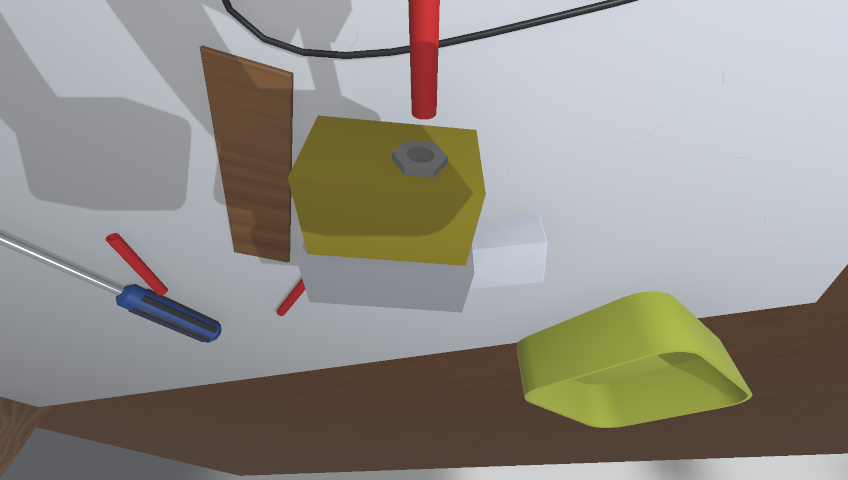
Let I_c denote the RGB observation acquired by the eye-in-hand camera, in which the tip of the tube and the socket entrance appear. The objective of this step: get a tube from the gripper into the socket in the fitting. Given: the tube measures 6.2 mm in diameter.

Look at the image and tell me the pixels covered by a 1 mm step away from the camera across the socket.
2.1

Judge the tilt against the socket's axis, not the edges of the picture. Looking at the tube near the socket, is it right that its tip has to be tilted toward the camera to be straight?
Yes

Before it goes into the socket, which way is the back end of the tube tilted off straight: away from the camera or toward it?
The back end is tilted 2.7° toward the camera.

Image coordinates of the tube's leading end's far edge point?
[424, 106]

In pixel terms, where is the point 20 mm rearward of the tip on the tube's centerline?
[424, 21]

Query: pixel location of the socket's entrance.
[420, 154]

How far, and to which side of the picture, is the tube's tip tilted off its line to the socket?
4.7° to the right

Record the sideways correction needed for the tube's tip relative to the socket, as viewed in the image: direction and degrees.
Left, 4.7°

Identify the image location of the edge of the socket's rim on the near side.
[419, 162]

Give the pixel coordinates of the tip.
[424, 112]

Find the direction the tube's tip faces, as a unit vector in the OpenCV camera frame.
[0.00, 0.64, 0.77]

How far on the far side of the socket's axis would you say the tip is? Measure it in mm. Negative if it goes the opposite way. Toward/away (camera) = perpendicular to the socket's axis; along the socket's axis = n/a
1
